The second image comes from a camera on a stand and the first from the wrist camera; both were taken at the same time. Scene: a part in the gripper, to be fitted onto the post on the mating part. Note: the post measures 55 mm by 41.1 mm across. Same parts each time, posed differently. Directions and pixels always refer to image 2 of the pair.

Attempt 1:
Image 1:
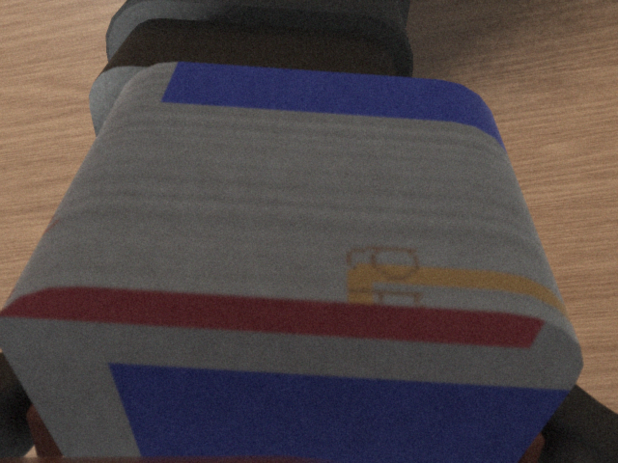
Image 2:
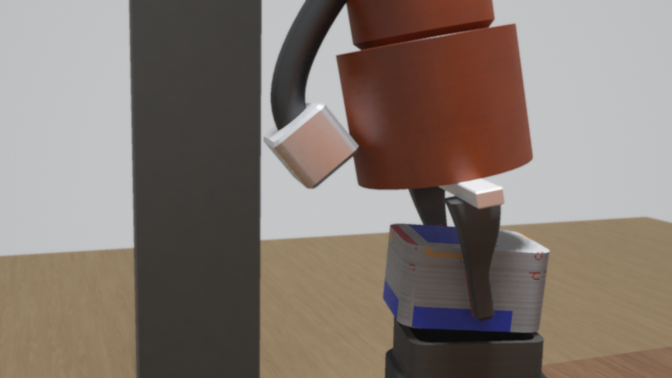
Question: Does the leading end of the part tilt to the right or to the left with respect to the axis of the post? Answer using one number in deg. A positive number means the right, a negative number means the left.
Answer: -4
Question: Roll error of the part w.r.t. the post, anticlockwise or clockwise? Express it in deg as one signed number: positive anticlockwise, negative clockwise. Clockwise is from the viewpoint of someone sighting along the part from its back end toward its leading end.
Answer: 0
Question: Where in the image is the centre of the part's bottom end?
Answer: (458, 312)
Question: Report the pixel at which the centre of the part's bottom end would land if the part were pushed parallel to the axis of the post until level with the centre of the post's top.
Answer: (457, 320)
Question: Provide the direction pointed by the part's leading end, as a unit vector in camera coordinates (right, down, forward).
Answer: [-0.08, 0.99, 0.14]
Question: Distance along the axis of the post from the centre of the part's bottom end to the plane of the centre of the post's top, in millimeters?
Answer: 3 mm

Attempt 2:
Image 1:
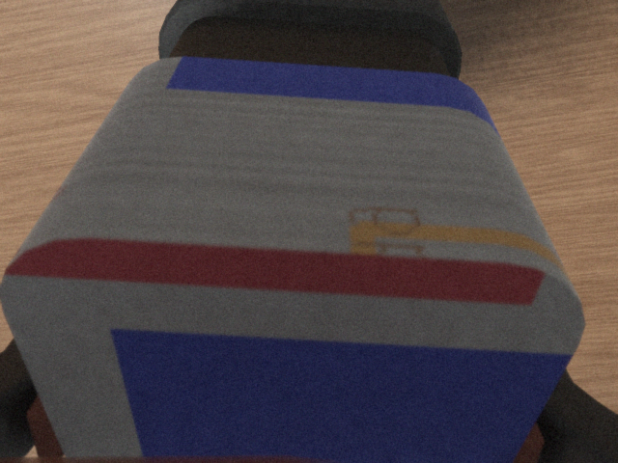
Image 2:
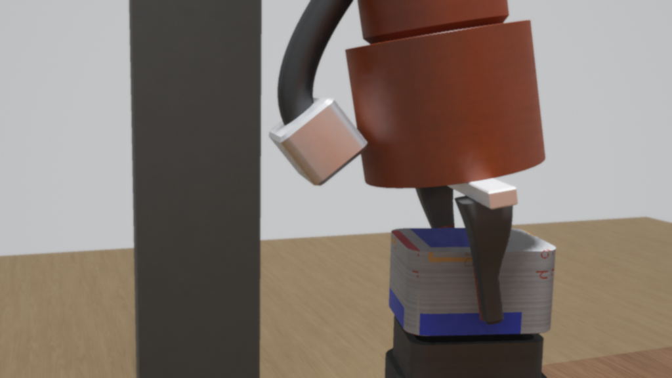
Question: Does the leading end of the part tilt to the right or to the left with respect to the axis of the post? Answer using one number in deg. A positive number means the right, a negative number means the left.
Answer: 0
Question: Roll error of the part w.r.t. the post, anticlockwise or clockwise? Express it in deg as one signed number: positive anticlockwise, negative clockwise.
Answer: 0
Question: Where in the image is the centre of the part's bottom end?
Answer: (466, 316)
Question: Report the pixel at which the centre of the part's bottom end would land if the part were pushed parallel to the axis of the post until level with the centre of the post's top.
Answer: (465, 326)
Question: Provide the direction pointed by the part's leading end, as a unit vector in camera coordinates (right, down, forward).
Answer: [-0.02, 0.99, 0.15]
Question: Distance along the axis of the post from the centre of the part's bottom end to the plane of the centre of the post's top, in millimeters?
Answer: 4 mm

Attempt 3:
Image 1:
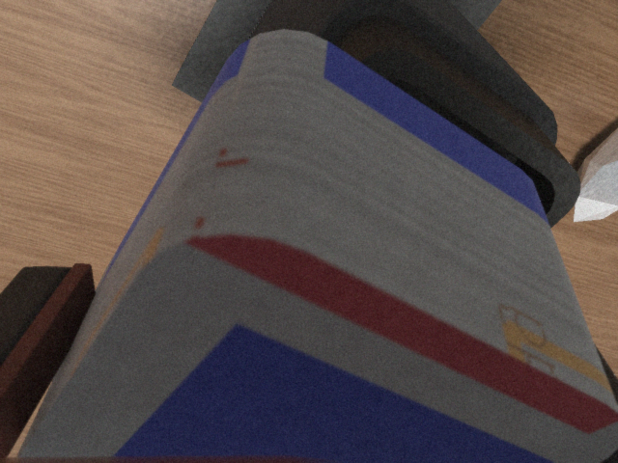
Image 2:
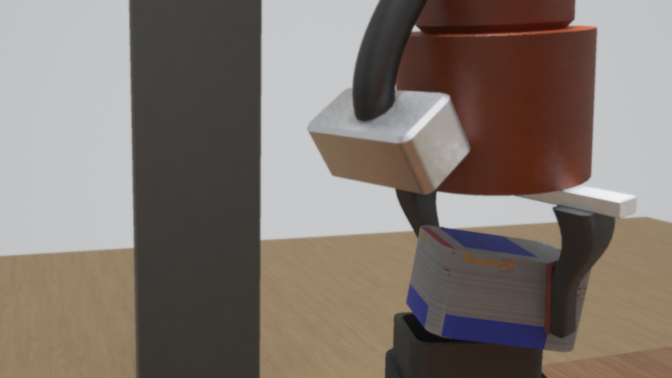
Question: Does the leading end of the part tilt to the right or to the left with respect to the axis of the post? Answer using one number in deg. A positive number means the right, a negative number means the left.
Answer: -8
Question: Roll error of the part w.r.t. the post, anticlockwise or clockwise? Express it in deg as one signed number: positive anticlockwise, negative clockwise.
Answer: 1
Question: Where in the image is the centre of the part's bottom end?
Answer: (486, 324)
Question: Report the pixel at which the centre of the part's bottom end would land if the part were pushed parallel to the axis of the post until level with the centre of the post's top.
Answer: (485, 336)
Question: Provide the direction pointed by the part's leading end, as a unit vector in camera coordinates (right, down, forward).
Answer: [-0.17, 0.98, 0.13]
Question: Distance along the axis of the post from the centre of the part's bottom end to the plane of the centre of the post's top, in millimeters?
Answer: 5 mm

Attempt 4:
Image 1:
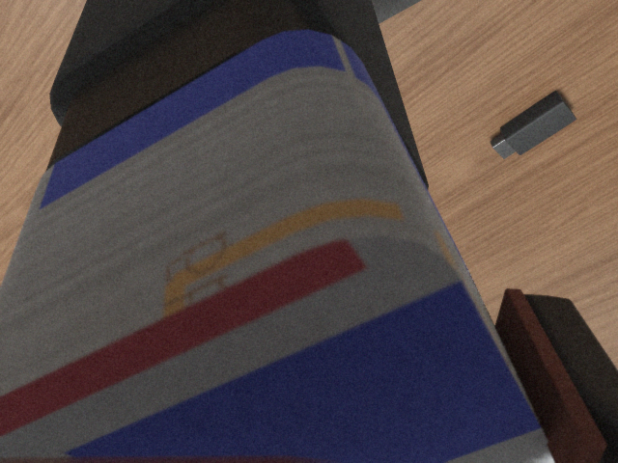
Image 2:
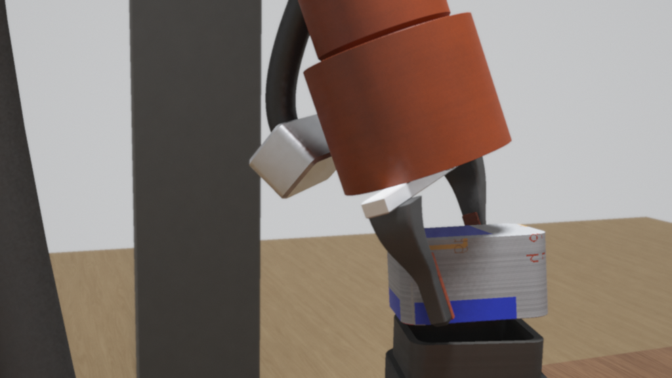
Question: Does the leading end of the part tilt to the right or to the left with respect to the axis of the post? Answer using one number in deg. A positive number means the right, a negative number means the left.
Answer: 5
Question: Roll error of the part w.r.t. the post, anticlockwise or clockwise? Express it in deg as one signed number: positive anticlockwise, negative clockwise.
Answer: -2
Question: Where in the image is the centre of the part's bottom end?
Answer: (465, 309)
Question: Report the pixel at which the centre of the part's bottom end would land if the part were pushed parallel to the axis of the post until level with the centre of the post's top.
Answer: (464, 323)
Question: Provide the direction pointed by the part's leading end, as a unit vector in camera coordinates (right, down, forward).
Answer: [0.05, 1.00, 0.05]
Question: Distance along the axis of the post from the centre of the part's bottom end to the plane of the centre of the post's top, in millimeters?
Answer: 6 mm

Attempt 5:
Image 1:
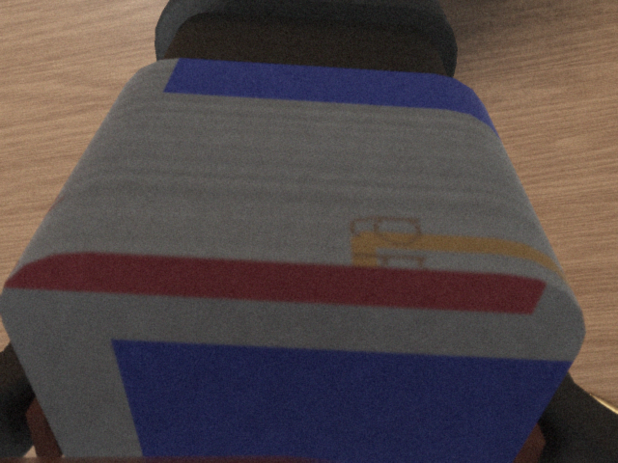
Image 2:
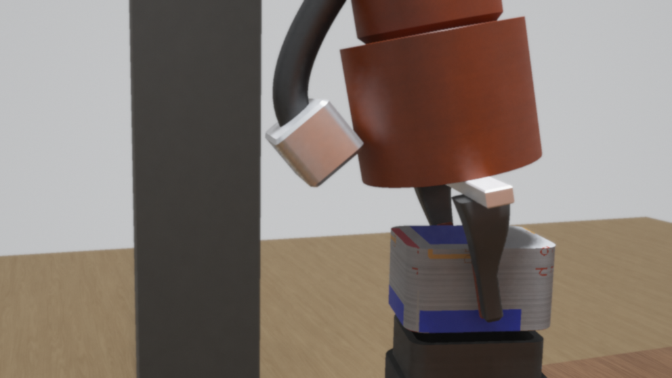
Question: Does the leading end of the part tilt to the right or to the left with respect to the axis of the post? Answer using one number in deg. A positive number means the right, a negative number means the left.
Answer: 0
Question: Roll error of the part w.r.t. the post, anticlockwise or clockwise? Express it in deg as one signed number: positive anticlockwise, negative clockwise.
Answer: 0
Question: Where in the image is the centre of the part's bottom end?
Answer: (465, 313)
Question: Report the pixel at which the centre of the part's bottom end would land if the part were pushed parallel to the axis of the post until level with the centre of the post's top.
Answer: (465, 326)
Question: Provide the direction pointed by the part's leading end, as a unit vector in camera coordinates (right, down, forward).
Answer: [-0.02, 0.99, 0.14]
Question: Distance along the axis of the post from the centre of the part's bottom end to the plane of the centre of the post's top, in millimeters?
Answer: 6 mm
